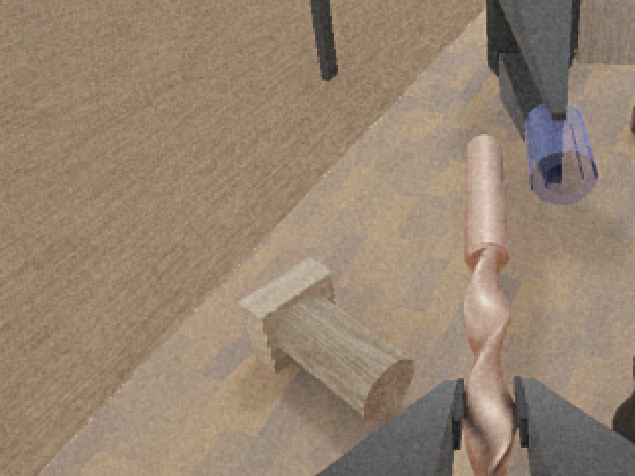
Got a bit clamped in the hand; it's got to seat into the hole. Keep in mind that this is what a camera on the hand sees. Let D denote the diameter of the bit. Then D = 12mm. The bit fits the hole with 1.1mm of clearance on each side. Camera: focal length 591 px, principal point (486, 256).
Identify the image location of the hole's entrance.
(564, 179)

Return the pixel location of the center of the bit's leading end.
(484, 149)

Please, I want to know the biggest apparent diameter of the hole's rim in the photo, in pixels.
40 px

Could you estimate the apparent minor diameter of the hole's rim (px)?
32 px

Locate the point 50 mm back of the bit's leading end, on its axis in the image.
(486, 245)

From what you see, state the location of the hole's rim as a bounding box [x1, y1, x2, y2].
[544, 162, 583, 194]

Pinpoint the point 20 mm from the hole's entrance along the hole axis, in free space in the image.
(570, 213)

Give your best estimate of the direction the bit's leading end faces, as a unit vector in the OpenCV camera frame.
[-0.02, -0.67, 0.74]

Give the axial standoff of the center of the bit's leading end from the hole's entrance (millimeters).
2 mm

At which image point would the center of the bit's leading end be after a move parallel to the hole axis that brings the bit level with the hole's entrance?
(484, 145)

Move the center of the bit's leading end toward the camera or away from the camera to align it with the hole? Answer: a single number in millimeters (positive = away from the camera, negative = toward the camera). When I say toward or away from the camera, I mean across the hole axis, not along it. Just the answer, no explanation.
18

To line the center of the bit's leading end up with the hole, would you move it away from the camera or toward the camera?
away

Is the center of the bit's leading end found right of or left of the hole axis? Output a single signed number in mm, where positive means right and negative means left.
-27

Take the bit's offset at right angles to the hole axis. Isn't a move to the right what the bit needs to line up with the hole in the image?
Yes
